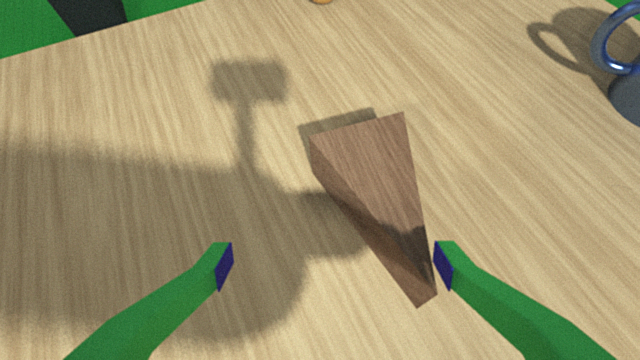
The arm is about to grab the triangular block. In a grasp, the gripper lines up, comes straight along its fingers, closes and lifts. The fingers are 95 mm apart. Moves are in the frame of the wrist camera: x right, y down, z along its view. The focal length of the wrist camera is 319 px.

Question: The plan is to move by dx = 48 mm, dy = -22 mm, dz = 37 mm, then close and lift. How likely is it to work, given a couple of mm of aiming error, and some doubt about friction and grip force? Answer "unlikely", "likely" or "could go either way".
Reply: likely

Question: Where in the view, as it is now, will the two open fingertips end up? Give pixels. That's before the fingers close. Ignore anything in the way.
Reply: (330, 201) and (492, 200)

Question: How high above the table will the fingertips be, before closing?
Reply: 29 mm
